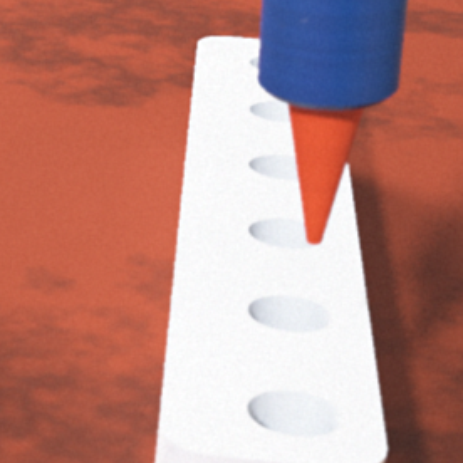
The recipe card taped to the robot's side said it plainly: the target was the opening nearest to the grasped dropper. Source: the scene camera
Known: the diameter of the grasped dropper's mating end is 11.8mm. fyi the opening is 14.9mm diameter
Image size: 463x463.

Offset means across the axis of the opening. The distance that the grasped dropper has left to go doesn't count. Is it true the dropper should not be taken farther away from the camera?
Yes
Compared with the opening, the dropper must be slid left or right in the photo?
Right
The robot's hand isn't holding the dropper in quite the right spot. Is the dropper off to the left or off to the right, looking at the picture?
It's off to the left.
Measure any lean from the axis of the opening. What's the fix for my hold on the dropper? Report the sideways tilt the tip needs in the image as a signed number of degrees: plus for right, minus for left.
-3°
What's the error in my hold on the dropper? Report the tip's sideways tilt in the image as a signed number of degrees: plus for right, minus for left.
3°
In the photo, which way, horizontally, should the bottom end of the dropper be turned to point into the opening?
Left
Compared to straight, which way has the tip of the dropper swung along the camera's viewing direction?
Away from the camera
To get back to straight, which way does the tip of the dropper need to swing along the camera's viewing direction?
Toward the camera
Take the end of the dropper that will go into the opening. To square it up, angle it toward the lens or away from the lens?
Toward the lens
